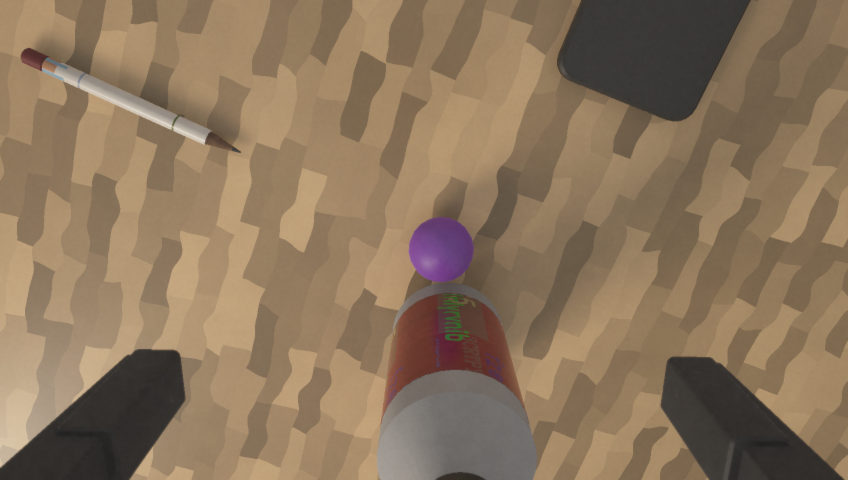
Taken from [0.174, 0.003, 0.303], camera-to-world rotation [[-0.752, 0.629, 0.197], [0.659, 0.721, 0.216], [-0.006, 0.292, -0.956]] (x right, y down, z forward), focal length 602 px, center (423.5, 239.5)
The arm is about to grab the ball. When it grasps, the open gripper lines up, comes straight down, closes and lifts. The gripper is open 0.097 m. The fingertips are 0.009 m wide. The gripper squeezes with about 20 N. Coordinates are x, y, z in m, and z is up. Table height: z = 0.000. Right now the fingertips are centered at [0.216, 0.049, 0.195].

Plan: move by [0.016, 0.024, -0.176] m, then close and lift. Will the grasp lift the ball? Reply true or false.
true

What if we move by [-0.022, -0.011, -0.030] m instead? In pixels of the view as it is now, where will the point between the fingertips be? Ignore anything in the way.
[463, 232]

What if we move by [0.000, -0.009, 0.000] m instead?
[393, 349]
